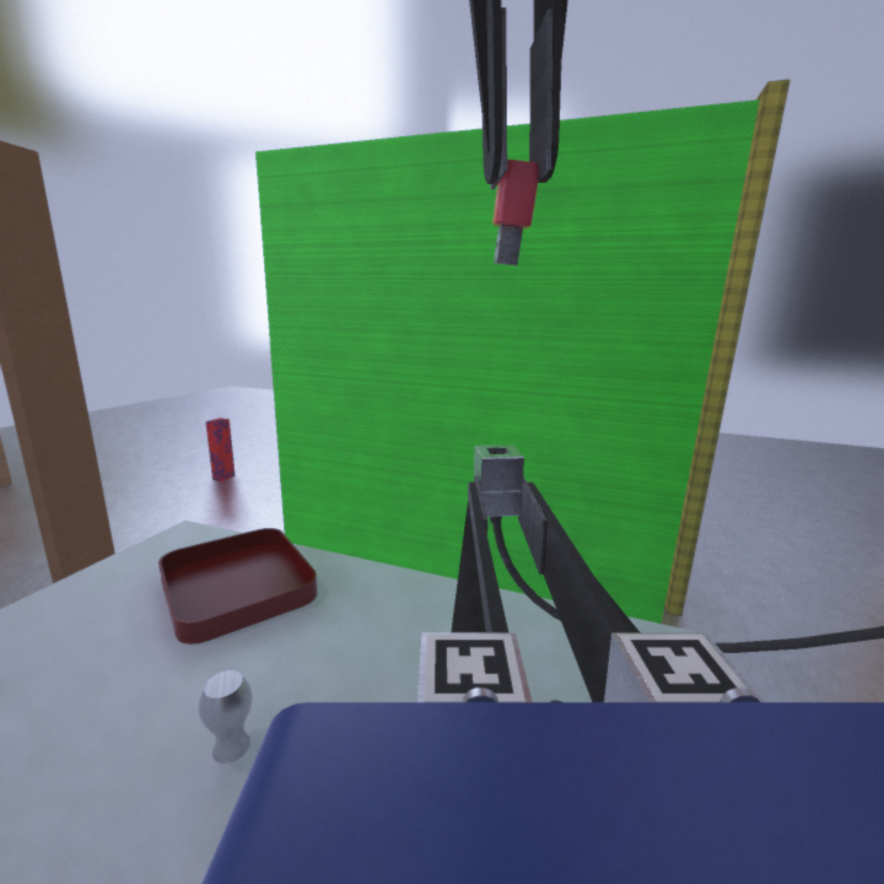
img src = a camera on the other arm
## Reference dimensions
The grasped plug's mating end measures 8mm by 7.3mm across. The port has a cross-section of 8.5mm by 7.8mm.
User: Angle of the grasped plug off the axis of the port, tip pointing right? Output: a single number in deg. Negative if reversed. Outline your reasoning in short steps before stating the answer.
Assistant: Tip at [505, 264]
20 mm back along its center line: [515, 199]
If it were straight, that would be at [508, 200]
The difference has a component of 7.1 px right
At about 3.07 px/mm, that's 7.1 / 3.07 = 2.3 mm
Its rear end leans asin(2.3 / 20) = 7° that way, so its tip points left
Final answer: -7
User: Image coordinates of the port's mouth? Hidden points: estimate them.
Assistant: [498, 450]
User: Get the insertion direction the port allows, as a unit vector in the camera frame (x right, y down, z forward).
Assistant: [0.00, 0.96, 0.28]
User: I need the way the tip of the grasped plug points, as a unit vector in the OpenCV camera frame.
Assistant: [-0.11, 0.92, 0.37]
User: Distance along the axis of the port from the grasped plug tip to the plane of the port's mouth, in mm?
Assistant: 67.1 mm
